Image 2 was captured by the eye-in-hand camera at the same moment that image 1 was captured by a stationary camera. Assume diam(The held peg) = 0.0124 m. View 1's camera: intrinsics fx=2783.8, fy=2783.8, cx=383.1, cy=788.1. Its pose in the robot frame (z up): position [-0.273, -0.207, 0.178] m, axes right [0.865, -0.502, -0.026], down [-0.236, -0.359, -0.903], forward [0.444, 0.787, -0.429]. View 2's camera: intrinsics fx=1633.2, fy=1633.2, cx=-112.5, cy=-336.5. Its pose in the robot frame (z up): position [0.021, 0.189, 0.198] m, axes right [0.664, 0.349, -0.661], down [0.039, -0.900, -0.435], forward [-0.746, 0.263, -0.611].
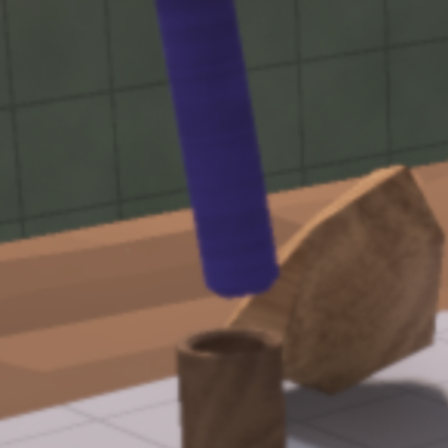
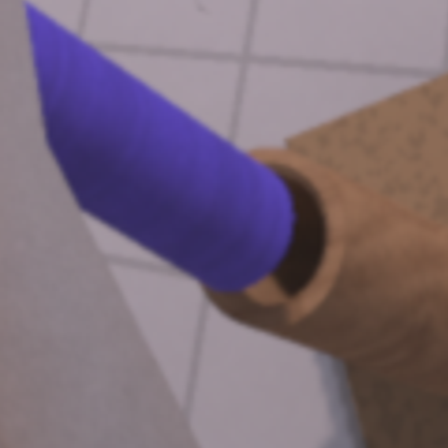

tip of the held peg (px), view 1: [244, 291]
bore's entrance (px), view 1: [228, 341]
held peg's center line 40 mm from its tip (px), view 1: [202, 44]
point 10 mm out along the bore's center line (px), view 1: [225, 282]
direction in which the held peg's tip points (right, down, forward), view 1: [0.15, 0.92, 0.37]
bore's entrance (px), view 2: [264, 235]
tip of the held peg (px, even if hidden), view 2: [246, 233]
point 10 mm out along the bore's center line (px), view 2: [210, 212]
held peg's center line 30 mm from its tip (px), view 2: [55, 108]
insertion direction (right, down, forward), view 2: [0.66, 0.44, 0.61]
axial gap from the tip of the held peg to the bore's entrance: 8.0 mm
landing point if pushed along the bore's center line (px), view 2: [289, 251]
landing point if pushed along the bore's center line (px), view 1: [247, 339]
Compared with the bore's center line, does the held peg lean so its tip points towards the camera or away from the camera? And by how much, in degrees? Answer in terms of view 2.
towards, 5°
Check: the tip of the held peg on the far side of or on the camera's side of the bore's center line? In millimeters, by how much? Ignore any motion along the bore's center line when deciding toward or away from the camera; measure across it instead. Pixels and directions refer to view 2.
camera's side, 3.1 mm
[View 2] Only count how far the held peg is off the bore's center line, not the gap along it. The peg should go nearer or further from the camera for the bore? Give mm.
Further, 3.1 mm.
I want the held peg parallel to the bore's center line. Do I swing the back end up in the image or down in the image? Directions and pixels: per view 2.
down
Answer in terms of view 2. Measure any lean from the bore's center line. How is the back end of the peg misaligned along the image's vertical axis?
Tilted up
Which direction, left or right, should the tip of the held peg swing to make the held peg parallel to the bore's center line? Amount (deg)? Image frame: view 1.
left, 7°
